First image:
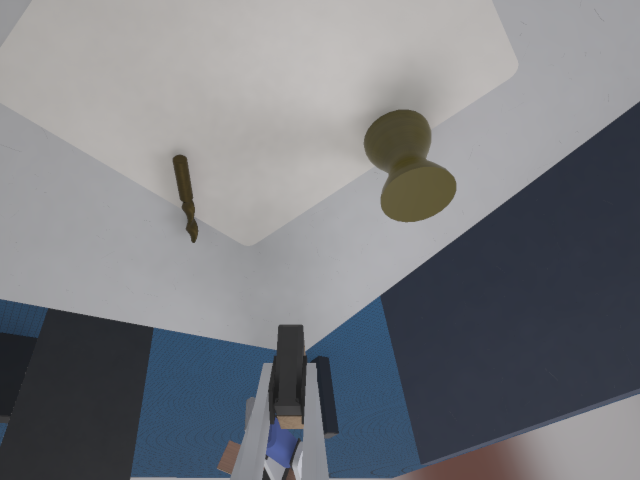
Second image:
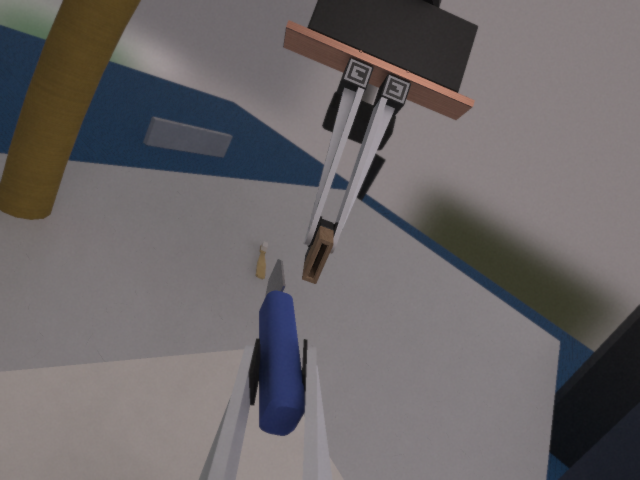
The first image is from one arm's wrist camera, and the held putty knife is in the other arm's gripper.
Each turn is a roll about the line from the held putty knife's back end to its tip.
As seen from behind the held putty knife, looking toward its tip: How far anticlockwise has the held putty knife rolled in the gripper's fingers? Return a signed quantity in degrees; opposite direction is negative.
-22

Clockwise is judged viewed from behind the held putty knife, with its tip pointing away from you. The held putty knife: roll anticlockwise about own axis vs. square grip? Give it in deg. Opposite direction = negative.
-22

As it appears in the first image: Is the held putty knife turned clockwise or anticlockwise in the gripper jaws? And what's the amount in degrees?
anticlockwise, 22 degrees

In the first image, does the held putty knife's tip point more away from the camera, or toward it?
toward
